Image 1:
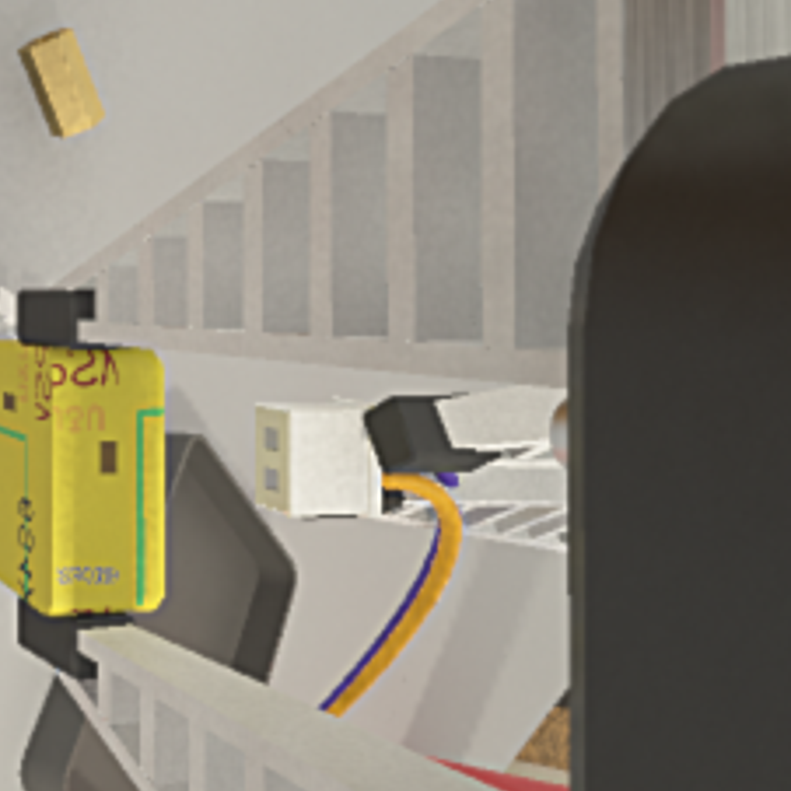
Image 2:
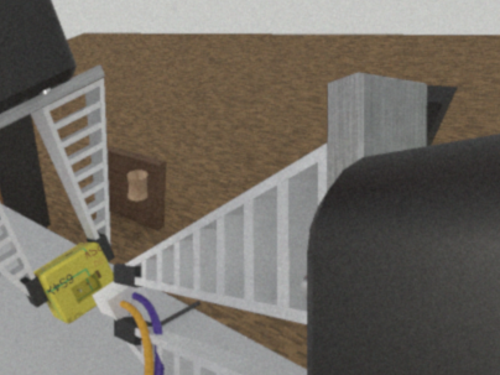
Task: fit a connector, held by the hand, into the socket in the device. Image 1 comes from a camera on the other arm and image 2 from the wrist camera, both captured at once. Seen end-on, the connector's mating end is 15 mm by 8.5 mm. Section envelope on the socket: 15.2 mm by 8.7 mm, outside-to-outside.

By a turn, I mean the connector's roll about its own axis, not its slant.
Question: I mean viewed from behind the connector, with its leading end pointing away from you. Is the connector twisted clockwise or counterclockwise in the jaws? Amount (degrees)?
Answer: 28.8° counterclockwise
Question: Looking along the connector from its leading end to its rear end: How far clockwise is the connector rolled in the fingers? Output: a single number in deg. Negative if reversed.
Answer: 28.8
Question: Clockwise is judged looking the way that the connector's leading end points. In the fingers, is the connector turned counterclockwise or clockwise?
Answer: counterclockwise
